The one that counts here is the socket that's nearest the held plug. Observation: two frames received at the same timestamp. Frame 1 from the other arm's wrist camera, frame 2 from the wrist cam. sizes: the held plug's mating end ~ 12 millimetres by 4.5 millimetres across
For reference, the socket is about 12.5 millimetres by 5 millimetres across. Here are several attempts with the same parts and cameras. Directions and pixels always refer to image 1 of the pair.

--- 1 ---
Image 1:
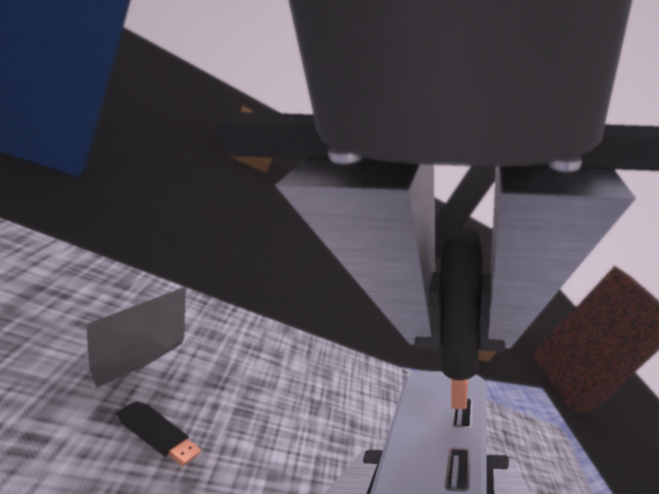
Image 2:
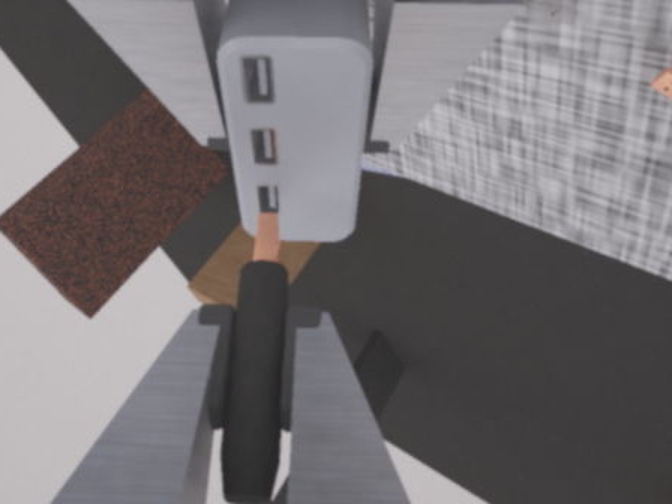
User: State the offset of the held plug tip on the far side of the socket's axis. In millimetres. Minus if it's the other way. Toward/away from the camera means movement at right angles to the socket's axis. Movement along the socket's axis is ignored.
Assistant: -1.4

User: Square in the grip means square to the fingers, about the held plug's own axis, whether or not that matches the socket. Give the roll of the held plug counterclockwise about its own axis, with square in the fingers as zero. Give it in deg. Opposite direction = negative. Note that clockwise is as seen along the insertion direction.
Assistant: 0

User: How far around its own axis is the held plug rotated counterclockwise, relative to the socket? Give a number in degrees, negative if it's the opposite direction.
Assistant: 0
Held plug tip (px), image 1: x=459, y=395
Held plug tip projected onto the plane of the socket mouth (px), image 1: x=459, y=414

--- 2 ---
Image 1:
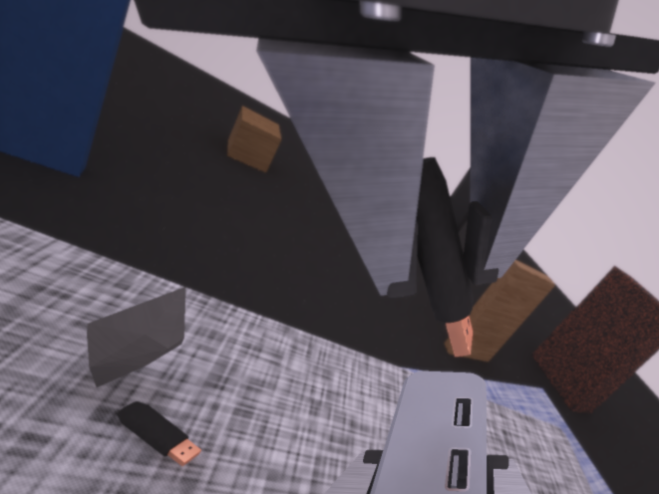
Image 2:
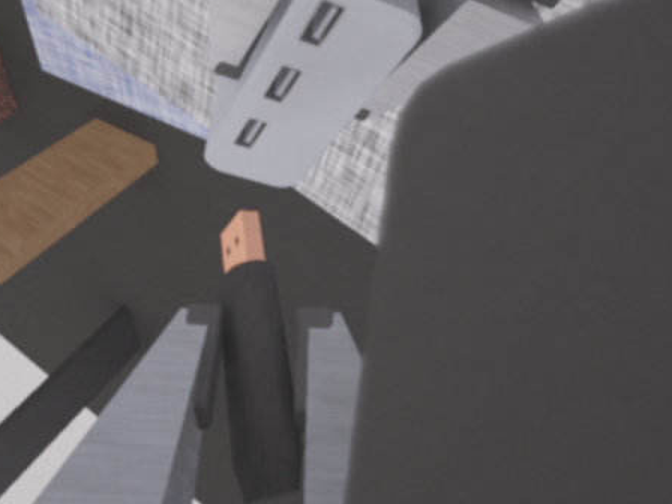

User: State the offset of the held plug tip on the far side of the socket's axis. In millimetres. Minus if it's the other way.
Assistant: 0.0

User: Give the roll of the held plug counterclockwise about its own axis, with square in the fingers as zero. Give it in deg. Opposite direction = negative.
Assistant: -27

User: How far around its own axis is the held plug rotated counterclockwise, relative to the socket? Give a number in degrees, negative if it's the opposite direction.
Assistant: -2
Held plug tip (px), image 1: x=464, y=344
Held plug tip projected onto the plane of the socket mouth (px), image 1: x=462, y=411
